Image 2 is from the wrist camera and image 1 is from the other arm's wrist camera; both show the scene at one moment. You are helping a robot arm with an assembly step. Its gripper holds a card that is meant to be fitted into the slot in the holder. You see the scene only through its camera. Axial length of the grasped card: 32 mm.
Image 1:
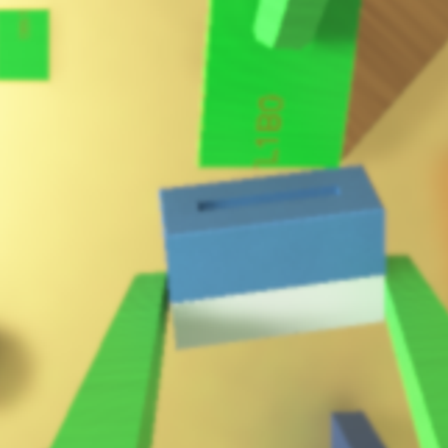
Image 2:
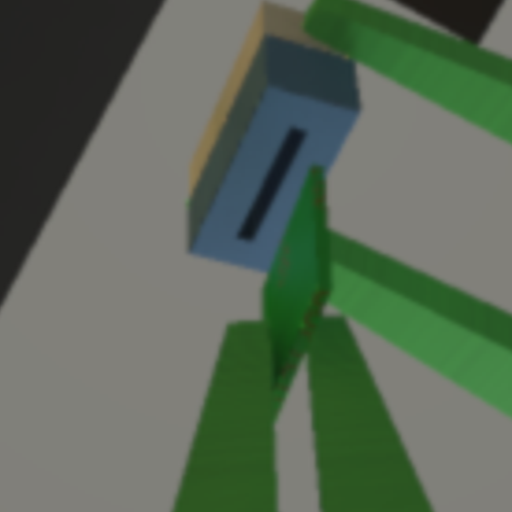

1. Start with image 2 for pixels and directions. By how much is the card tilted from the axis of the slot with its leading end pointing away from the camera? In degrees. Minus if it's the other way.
10
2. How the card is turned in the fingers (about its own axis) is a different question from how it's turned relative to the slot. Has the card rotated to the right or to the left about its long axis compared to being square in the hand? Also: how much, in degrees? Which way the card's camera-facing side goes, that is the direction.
Right, 22°
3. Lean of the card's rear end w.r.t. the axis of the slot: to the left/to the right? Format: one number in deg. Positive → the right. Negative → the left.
-1
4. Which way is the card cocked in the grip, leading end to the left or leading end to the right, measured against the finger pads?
Right
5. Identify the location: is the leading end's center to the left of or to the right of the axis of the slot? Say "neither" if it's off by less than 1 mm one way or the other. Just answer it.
Right
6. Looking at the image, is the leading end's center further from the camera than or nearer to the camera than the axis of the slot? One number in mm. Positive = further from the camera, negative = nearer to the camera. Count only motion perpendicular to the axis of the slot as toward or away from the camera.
2
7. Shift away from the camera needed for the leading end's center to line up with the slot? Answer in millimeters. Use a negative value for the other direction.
-2
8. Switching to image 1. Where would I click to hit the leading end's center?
(268, 166)
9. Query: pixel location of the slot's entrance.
(268, 198)
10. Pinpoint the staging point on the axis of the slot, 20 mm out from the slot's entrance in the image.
(263, 94)
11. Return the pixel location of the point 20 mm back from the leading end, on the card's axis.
(280, 52)
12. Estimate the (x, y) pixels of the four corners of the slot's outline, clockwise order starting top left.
(196, 202), (336, 185), (340, 193), (198, 211)
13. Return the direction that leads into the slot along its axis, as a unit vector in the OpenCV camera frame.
[0.04, 0.90, 0.44]
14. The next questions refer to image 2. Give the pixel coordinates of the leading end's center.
(292, 228)
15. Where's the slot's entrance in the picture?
(270, 186)
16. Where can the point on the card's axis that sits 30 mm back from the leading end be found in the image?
(295, 348)
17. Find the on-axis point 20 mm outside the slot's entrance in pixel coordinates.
(274, 275)
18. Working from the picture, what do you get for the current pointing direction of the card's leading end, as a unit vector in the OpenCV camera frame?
[0.00, -0.43, 0.90]
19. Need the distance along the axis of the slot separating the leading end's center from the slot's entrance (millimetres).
8 mm
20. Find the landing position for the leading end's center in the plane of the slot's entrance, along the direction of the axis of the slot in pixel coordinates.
(290, 192)
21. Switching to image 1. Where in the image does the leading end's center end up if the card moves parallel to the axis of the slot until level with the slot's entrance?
(270, 208)
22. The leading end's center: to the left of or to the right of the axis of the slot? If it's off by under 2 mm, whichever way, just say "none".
none
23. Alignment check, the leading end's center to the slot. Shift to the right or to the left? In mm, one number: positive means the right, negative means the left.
0
